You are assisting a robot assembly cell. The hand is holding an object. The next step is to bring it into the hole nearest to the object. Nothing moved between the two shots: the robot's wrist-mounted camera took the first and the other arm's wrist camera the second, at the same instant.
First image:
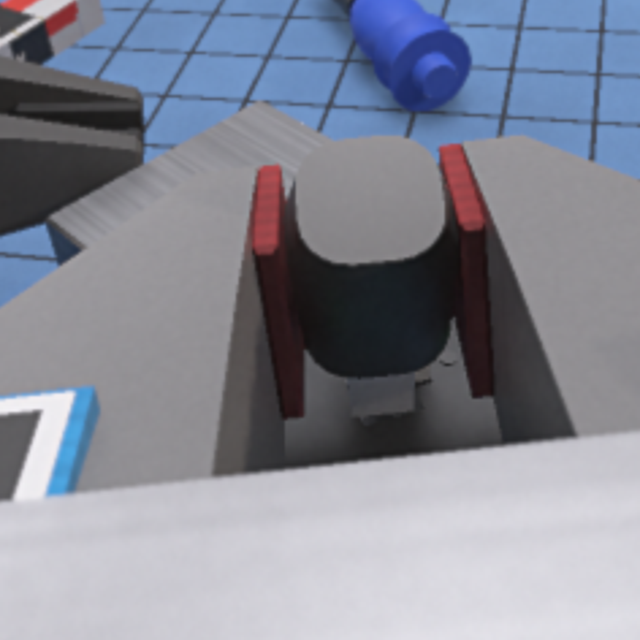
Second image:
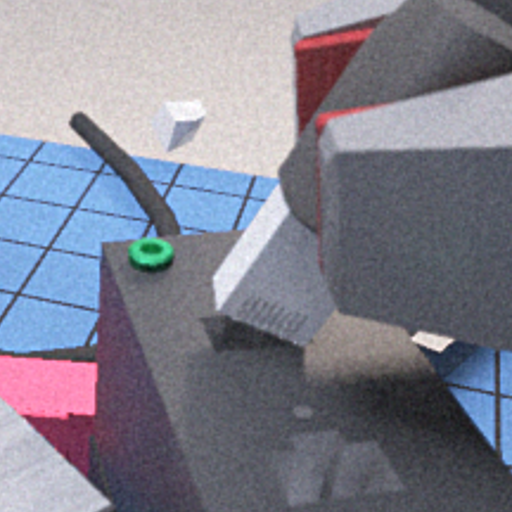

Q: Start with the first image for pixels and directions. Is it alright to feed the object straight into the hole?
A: No. Swing the object's rear end 24 degrees further from the camera, pivoting on its leading end. Roll it 13 degrees anticlockwise, as seen from its rear end. Then guide it straight in.
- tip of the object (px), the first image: [376, 363]
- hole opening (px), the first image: [376, 379]
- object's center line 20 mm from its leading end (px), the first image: [373, 290]
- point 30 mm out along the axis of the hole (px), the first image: [361, 159]
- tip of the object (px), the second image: [257, 313]
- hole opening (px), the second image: [255, 329]
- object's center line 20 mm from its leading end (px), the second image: [360, 176]
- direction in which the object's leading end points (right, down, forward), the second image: [-0.40, 0.69, 0.61]
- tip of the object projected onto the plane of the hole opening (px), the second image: [254, 329]
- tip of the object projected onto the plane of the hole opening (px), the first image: [377, 378]
